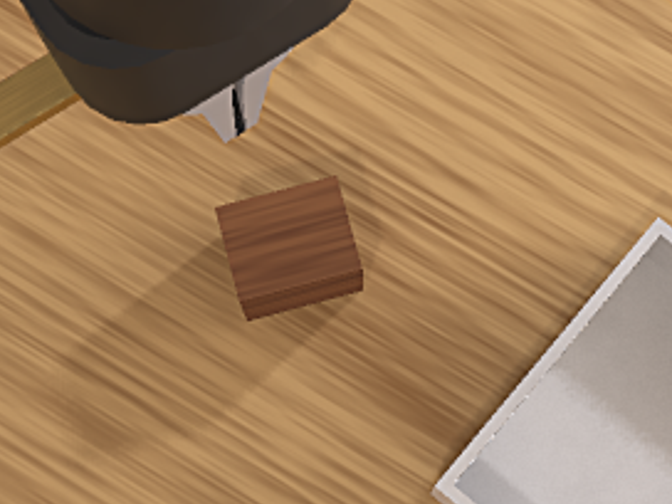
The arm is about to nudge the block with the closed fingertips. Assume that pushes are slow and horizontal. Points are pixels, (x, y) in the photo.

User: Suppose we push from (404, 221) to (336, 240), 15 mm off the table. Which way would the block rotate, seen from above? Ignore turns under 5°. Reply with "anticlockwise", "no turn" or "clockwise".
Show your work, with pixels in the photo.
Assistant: In the photo, it goes mostly left.
The center of mass is at (290, 250).
The push's line passes through the center of mass.
Pushing left, through the center of mass, slides it with almost no turn.
Answer: no turn
